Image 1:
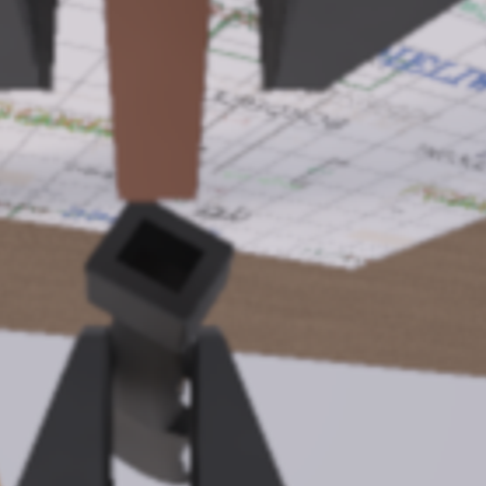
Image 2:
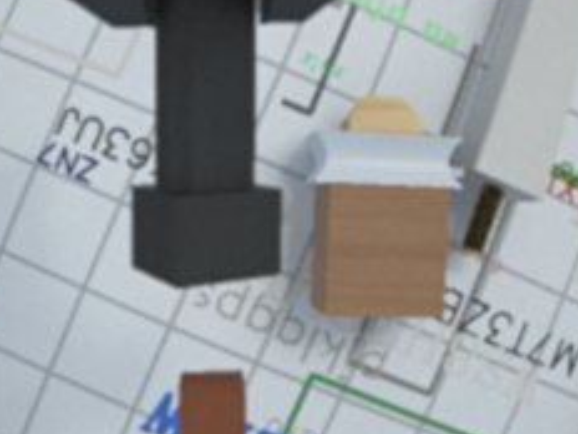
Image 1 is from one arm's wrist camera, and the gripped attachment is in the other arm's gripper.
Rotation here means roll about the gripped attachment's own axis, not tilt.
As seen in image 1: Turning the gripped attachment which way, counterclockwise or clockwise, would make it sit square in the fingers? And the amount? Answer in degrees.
counterclockwise, 31°
